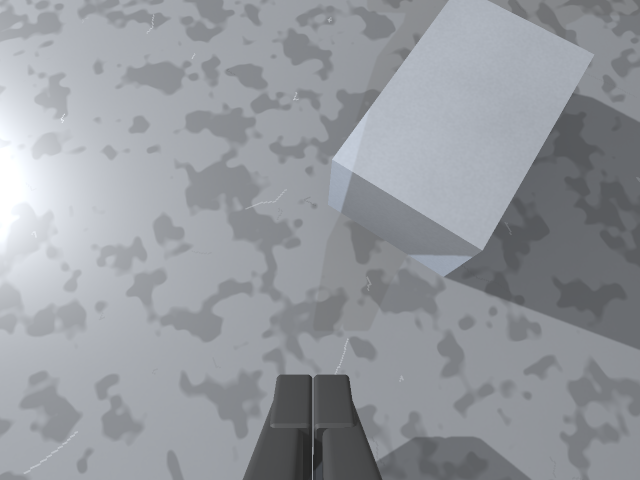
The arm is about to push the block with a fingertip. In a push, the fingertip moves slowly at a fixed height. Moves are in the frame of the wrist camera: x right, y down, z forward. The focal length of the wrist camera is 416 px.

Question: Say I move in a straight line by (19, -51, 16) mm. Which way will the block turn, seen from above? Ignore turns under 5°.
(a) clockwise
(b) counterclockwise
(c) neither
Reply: a

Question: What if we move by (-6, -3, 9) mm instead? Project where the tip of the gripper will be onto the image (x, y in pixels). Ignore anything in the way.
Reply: (286, 372)

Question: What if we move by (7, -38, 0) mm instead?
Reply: (346, 217)

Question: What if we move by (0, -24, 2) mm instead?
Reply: (313, 283)

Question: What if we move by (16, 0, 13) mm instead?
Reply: (380, 382)
